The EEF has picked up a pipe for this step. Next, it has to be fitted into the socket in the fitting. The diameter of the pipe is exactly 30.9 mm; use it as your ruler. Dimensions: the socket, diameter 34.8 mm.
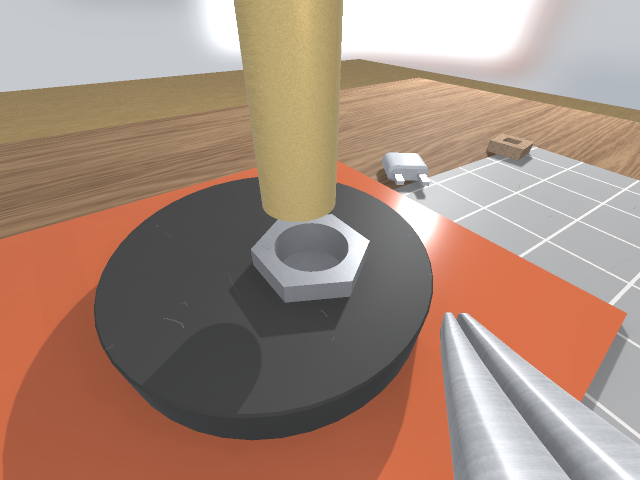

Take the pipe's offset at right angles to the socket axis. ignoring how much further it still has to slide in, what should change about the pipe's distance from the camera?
make it closer

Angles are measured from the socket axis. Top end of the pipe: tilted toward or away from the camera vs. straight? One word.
away

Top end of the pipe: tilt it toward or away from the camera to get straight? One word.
toward

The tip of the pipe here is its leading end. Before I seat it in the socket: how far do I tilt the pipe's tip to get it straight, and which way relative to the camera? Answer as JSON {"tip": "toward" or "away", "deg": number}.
{"tip": "away", "deg": 2}

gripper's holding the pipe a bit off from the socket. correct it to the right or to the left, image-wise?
to the right
